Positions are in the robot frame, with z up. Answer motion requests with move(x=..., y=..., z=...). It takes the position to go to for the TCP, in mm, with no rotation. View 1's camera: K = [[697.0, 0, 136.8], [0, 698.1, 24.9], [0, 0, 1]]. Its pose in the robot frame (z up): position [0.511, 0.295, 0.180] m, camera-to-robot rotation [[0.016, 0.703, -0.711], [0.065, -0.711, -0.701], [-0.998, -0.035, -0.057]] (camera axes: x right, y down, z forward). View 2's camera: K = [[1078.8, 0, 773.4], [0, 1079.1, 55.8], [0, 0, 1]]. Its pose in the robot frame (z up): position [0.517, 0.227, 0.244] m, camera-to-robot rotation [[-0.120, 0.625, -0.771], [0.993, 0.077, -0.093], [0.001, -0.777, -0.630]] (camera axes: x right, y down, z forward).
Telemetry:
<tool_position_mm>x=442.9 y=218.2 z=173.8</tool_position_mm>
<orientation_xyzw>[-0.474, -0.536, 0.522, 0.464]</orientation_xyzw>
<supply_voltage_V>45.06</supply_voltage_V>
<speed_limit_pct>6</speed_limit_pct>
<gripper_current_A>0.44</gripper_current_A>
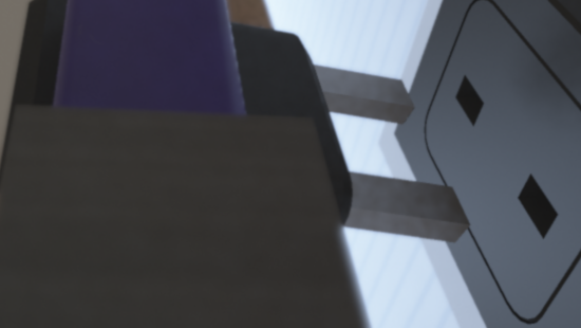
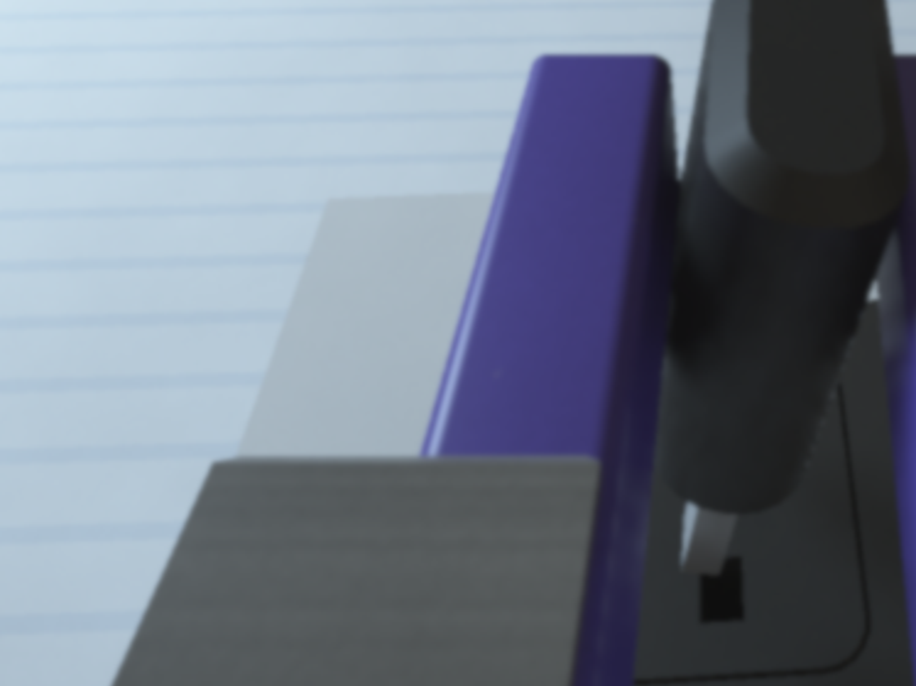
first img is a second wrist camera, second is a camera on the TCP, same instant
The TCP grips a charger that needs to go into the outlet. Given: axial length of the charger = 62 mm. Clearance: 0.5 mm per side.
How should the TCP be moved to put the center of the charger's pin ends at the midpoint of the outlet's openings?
move(x=442.4, y=219.4, z=163.1)
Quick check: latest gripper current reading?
0.44 A
